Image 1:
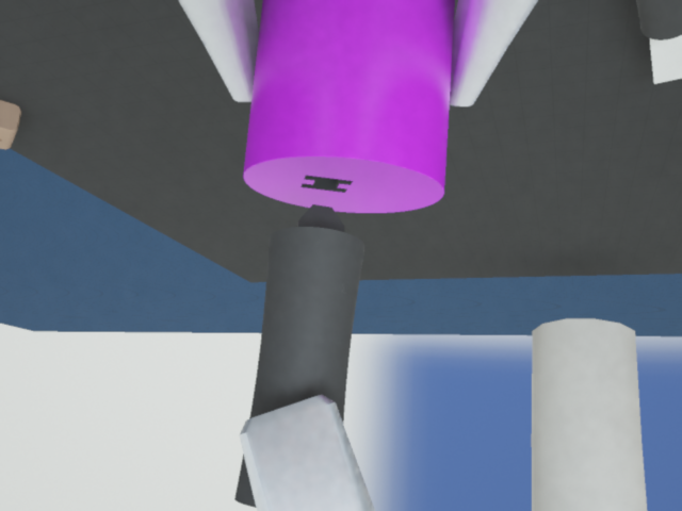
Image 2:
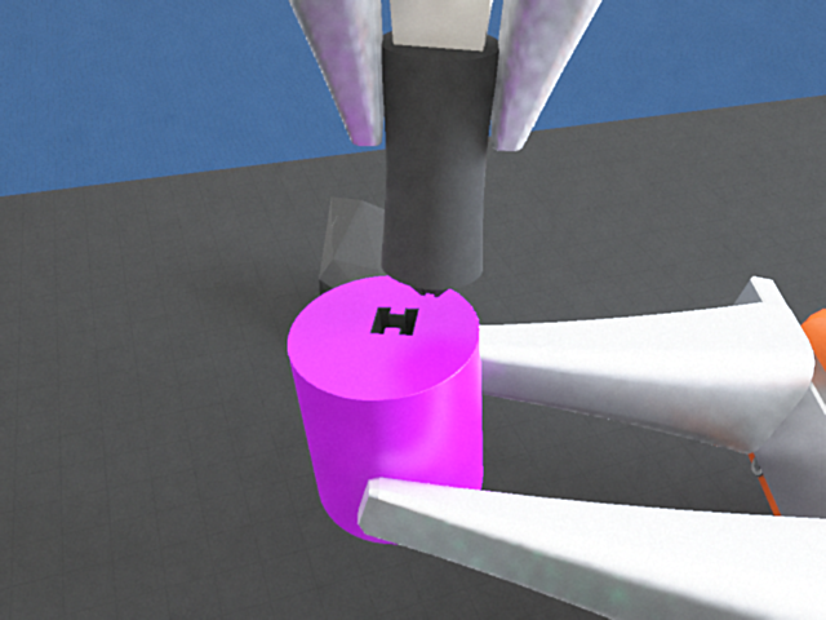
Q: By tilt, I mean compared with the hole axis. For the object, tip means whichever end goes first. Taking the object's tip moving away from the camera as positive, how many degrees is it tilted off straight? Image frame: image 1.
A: 4.8°
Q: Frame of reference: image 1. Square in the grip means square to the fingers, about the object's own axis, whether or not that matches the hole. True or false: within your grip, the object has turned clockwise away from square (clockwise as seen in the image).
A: True
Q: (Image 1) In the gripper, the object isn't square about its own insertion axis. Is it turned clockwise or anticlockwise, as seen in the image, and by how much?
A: clockwise, 7.6°
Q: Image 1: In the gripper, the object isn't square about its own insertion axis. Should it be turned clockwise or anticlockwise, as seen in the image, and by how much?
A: anticlockwise, 7.6°
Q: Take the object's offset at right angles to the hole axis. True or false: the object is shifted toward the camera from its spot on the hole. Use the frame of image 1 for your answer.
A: True
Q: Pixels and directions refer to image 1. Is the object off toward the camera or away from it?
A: toward
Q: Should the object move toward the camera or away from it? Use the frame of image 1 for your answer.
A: away
